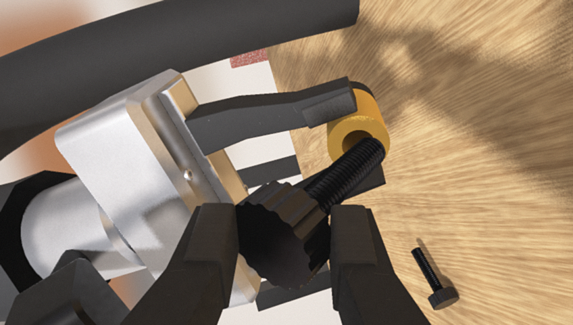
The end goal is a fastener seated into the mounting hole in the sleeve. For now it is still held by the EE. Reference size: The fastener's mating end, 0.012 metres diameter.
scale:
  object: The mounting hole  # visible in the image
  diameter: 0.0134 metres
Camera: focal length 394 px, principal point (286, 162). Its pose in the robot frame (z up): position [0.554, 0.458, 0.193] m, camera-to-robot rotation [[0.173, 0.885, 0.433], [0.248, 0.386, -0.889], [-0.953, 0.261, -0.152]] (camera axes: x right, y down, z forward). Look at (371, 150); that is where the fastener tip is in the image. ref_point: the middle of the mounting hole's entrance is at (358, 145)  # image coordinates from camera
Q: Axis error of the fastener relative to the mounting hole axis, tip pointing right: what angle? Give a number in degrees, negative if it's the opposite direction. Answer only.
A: 32
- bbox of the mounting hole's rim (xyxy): [341, 129, 375, 160]
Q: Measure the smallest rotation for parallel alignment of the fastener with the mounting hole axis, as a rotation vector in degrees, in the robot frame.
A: [-32, 0, 0]
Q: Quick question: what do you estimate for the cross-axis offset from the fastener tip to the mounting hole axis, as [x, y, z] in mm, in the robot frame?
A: [1.4, -1.5, 4.2]
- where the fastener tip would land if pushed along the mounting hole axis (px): (369, 140)
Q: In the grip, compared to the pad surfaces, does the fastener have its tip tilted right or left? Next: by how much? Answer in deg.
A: 35 deg right
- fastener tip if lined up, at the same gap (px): (360, 155)
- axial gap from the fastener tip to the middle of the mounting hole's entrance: 9.1 mm
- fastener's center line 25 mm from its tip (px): (338, 181)
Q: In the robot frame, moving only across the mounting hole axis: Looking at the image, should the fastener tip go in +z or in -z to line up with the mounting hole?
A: +z
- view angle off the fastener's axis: 37 deg
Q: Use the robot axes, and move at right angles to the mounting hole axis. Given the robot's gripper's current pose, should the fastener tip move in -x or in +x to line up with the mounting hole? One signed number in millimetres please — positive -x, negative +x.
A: -1.4
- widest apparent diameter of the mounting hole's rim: 34 px
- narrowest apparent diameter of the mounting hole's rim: 30 px
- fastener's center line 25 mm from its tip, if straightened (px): (380, 182)
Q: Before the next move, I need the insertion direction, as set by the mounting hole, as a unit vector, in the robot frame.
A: [0.00, -0.94, -0.33]
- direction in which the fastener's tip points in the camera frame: [0.60, -0.44, 0.67]
